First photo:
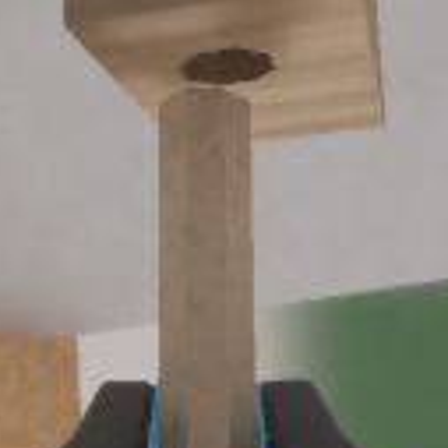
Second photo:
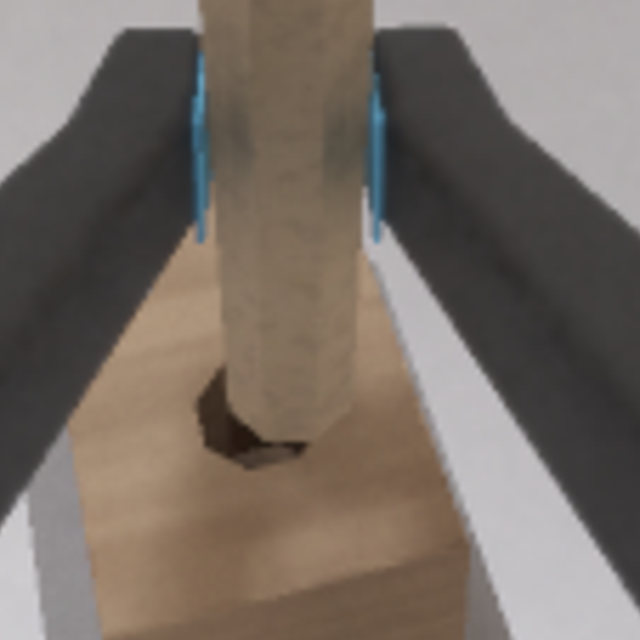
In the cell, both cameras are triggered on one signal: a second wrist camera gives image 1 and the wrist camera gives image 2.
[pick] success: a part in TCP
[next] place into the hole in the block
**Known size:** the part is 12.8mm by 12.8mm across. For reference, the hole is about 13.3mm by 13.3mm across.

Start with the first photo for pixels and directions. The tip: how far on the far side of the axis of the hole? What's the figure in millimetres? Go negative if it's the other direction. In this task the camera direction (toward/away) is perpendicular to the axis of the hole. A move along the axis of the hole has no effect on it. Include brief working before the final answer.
The first photo: tip at (204, 107), hole at (227, 67)
The second photo: tip at (290, 386), hole at (259, 410)
Let g be the gap along the axis, d the offset away from the first photo's camera, and s the offset to the right in the first photo
s ≈ -3.5 mm
In the first photo it looks 5.2 mm out along the axis: 0.93 g + 0.37 d = 5.2
In the second photo it looks 2.0 mm out along the axis: 0.53 g + 0.85 d + 0.07 s = 2.0
Solving: g = 6.0 mm, d = -1.1 mm
Final answer: -1.1
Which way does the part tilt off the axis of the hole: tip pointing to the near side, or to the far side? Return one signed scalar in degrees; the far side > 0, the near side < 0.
6
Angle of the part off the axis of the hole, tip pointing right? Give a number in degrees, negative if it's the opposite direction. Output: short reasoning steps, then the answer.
Tip at (204, 107)
30 mm back along its center line: (206, 312)
If it were straight, that would be at (215, 316)
The difference has a component of 8.9 px left
At about 7.28 px/mm, that's 8.9 / 7.28 = 1.2 mm
Its tail end leans asin(1.2 / 30) = 2° that way, so its tip points right
Final answer: 2
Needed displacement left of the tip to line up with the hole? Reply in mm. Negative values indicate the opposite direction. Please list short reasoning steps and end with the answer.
Tip at (204, 107), hole at (227, 67)
Gap along the axis ≈ 6.0 mm
Pushed straight in, it lands at (202, 66)
Its miss has a component of 24.6 px left
Scale that way ≈ 6.97 px/mm
Offset = 24.6 / 6.97 = 3.5 mm
Final answer: -3.5
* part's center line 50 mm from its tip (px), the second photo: (287, 96)
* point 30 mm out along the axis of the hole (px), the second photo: (240, 237)
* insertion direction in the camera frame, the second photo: [0.06, 0.74, 0.67]
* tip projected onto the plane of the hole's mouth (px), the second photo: (292, 417)
